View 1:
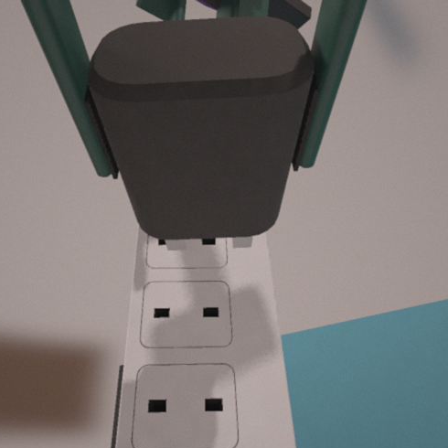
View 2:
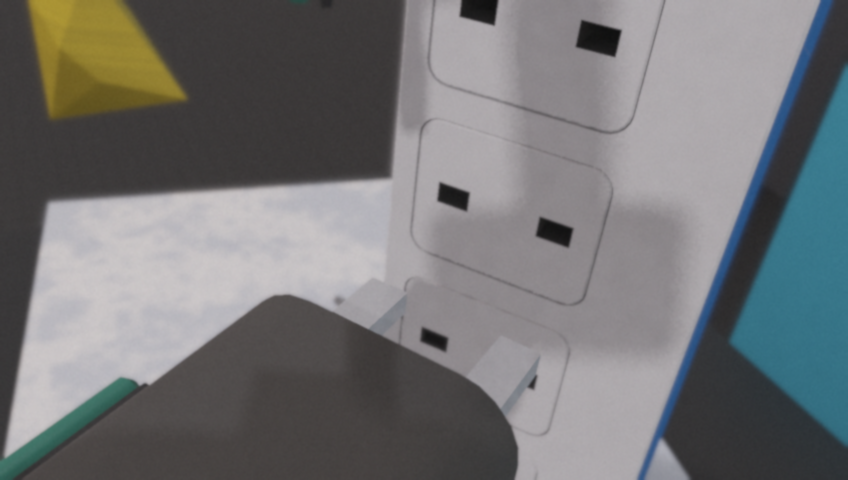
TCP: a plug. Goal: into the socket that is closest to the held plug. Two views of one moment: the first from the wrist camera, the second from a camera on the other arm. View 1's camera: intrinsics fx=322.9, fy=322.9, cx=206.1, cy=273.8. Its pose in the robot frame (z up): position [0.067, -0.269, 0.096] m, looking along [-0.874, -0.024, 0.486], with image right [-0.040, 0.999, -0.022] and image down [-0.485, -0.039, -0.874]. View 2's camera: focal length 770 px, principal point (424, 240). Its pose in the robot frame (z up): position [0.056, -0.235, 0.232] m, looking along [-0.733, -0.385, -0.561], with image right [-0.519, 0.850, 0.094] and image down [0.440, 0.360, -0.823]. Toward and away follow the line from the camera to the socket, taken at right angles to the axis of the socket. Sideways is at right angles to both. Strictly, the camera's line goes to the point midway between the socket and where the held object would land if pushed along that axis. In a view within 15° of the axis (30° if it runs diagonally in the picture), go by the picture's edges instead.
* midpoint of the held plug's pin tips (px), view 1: (209, 244)
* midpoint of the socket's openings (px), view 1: (186, 312)
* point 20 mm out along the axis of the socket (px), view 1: (184, 293)
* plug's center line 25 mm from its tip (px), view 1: (206, 193)
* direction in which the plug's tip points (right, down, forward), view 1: [0.04, 0.49, 0.87]
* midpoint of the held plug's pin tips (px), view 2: (452, 322)
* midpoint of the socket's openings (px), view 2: (502, 214)
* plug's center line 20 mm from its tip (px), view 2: (376, 402)
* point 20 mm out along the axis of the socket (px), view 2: (459, 262)
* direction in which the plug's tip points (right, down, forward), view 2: [0.52, -0.44, 0.74]
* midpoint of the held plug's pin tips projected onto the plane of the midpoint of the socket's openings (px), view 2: (552, 198)
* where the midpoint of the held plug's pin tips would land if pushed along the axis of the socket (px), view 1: (206, 298)
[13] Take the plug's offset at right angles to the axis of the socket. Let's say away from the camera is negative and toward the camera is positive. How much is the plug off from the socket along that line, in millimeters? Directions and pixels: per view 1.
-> -6.9 mm
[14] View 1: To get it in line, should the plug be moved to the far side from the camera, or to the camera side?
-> To the camera side, 6.9 mm.
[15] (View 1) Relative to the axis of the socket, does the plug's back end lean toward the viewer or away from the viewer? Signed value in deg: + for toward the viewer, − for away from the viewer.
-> 0
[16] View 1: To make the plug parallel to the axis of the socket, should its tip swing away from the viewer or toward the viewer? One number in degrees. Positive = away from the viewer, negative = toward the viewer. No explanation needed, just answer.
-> 0
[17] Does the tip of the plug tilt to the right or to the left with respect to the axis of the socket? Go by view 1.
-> right
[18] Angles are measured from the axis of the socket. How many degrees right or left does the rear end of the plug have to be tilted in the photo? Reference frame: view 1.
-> 3° right.
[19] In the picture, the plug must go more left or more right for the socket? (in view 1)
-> More left
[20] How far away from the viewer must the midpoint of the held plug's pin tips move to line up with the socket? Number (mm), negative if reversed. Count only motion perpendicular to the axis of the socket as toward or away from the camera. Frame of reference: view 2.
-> +10.2
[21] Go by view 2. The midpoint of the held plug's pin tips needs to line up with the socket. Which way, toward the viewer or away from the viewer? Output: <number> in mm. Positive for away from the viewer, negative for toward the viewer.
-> +10.2
